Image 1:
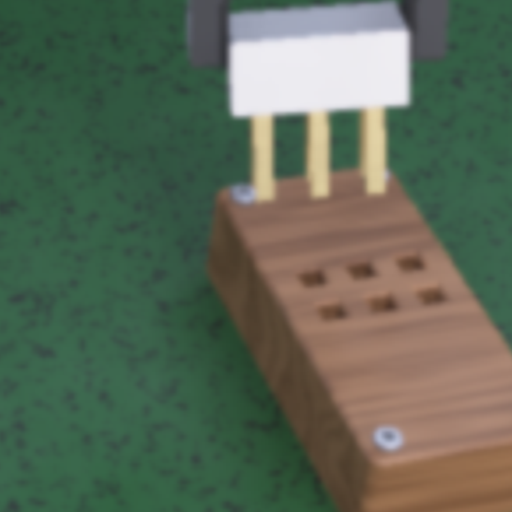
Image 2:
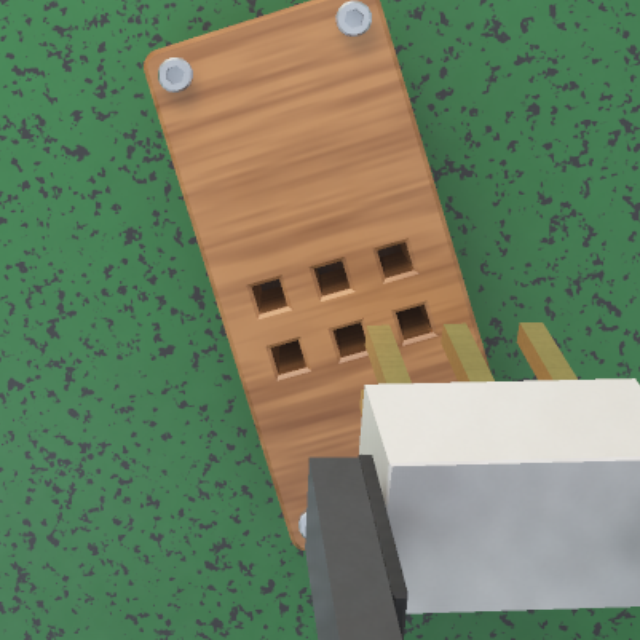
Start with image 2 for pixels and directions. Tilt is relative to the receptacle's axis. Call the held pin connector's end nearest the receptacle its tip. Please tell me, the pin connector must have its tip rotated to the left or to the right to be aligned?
To the right.

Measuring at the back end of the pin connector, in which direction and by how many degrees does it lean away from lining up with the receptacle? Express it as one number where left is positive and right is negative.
-7°

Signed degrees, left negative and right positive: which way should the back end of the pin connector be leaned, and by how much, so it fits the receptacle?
-7°

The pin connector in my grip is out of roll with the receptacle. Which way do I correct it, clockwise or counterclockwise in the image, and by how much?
Counterclockwise, by 18°.

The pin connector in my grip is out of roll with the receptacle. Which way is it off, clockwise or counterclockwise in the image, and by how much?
Clockwise, by 18°.

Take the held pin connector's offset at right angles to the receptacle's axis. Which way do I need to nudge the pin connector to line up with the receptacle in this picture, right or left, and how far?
Left, 16 mm

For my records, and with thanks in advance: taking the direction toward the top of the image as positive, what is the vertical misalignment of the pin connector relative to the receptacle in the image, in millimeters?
-3 mm

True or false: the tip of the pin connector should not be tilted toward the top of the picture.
True

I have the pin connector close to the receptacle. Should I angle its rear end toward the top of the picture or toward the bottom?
Top
